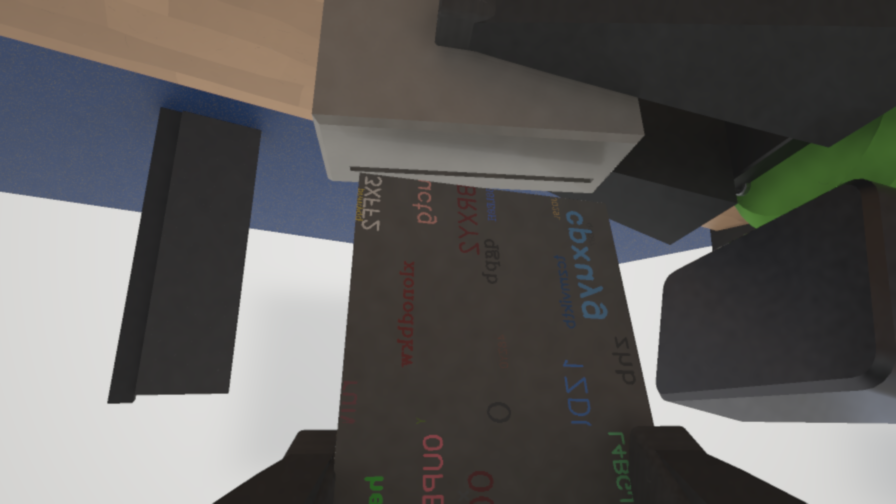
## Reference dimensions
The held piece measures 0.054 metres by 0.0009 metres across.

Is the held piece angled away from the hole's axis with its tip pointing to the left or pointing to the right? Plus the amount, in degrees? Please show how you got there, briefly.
Tip at x=489, y=189
50 mm back along its center line: x=509, y=445
If it were straight, that would be at x=501, y=446
The difference has a component of 7.0 px to the right
At about 6.04 px/mm, that's 7.0 / 6.04 = 1.2 mm
Its back end leans asin(1.2 / 50) = 1° that way, so its tip points to the left
Final answer: Left, 1°
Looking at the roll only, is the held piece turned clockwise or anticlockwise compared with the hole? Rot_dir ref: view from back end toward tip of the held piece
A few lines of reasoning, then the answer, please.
Across its tip, its midline runs from x=366, y=174 to x=598, y=203
Matched to the hole, that would run from x=366, y=182 to x=605, y=195
So it's rolled about 7° clockwise
Final answer: Clockwise
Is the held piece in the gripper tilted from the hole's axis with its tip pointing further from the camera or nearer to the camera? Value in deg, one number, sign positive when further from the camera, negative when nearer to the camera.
8
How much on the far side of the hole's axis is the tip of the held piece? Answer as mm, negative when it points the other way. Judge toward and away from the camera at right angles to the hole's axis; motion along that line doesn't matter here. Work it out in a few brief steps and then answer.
Tip at x=489, y=189, hole at x=475, y=174
Gap along the axis ≈ 6.0 mm
Pushed straight in, it lands at x=488, y=164
Its miss has a component of 9.7 px nearer to the camera
Scale that way ≈ 2.31 px/mm
Offset = 9.7 / 2.31 = 4.2 mm
Final answer: -4.2
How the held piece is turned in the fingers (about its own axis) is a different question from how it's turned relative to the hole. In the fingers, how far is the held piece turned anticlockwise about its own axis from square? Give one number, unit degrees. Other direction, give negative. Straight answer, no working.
-15
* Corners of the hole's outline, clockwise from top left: x=351, y=166, x=592, y=178, x=589, y=183, x=351, y=171
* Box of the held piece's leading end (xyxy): [366, 172, 599, 204]
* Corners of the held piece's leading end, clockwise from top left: x=366, y=172, x=599, y=201, x=597, y=204, x=366, y=175
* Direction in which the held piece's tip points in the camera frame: [-0.02, -0.88, 0.47]
